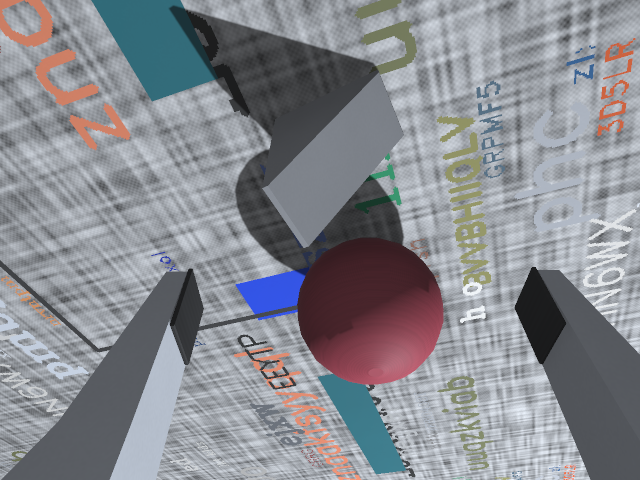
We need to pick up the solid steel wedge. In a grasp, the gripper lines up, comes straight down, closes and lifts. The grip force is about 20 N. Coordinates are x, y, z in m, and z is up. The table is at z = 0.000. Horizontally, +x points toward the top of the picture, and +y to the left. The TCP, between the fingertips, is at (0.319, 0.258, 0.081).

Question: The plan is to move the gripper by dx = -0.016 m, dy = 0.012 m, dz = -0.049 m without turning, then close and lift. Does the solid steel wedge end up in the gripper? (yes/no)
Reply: no
